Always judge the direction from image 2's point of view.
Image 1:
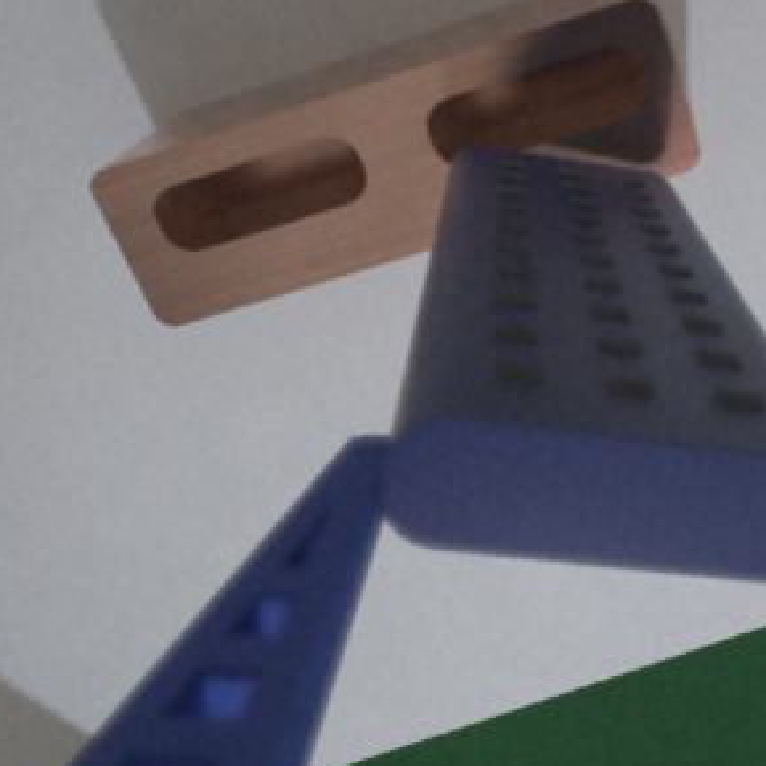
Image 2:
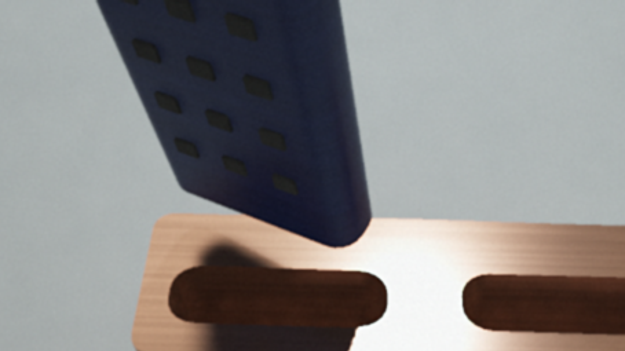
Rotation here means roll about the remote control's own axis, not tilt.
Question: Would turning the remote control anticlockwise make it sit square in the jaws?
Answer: yes
